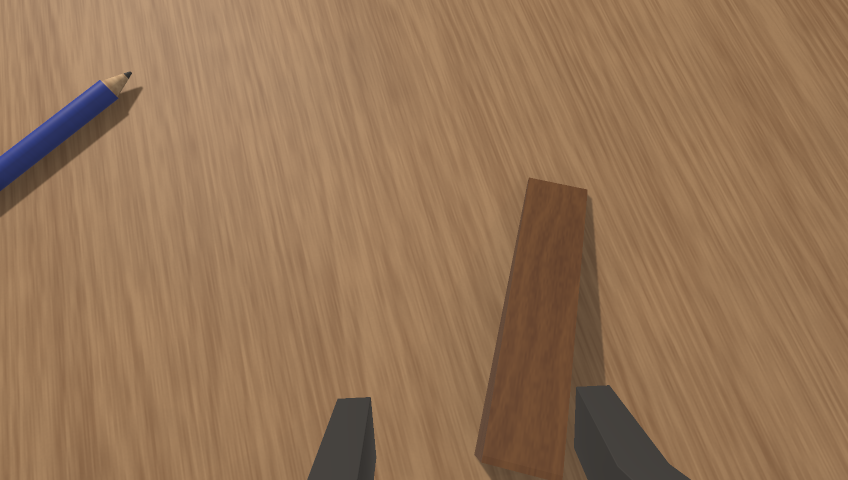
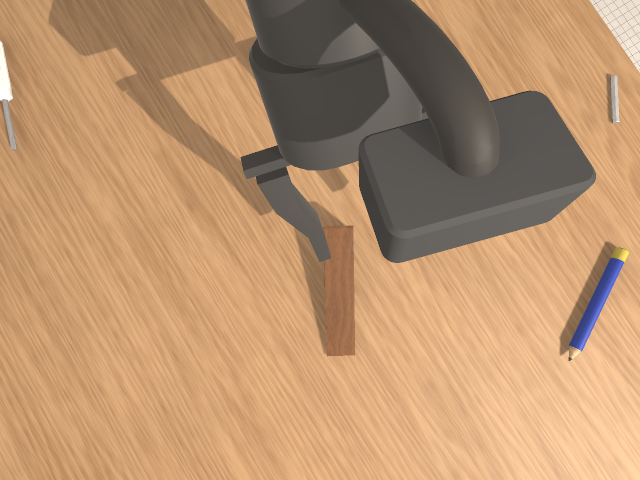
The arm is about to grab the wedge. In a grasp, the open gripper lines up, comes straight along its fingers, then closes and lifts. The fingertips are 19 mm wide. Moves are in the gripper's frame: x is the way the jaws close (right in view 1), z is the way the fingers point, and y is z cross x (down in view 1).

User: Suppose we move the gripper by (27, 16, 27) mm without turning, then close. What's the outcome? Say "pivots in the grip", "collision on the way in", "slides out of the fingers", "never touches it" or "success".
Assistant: success
